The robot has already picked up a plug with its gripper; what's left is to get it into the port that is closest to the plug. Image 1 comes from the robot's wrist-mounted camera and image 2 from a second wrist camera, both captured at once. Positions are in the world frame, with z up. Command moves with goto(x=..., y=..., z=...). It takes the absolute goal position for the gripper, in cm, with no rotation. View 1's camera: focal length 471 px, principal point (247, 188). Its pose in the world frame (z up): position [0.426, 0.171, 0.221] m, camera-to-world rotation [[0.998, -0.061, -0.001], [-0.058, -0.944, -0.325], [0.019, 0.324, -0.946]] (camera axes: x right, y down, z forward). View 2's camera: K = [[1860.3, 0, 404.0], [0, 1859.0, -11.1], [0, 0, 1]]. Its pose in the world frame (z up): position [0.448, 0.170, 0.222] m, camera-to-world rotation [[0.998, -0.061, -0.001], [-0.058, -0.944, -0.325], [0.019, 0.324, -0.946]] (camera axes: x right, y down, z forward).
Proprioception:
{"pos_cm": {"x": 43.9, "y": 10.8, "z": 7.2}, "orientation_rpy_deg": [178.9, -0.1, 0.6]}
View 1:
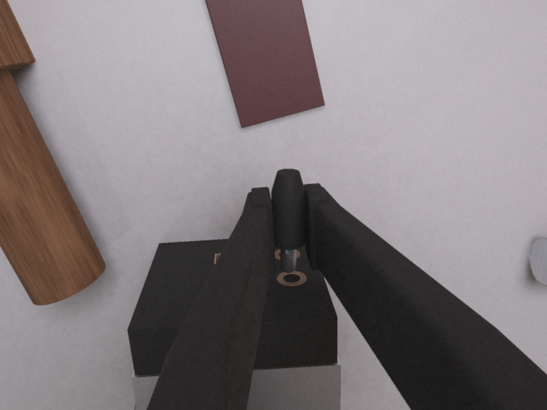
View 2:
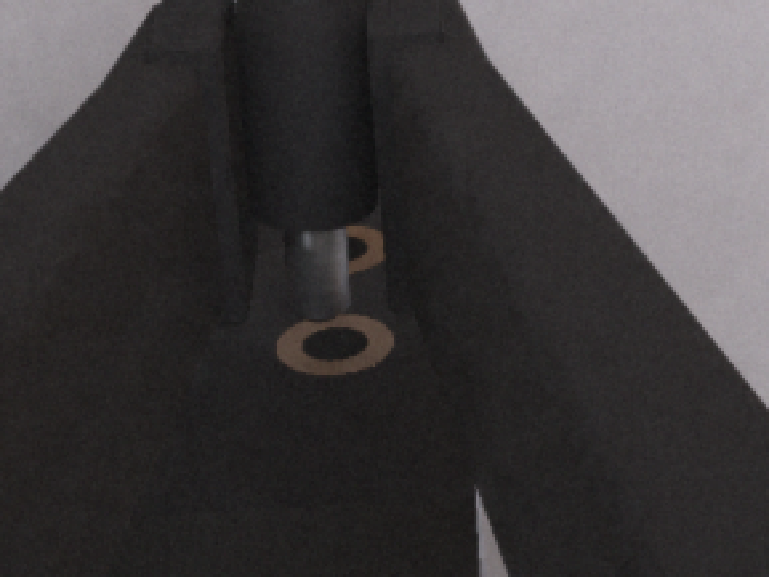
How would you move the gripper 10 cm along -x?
goto(x=33.9, y=10.8, z=7.2)
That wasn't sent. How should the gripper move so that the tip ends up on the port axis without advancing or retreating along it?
goto(x=44.0, y=10.8, z=7.2)
